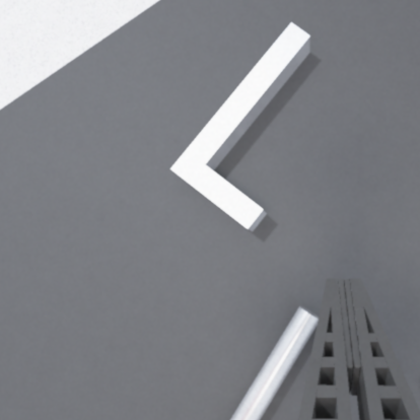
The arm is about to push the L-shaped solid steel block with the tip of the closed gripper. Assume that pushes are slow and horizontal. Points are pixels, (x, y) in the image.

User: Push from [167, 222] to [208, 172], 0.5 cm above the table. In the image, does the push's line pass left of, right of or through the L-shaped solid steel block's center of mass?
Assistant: Through it

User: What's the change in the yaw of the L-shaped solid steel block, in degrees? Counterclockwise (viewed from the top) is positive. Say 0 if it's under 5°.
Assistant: 0
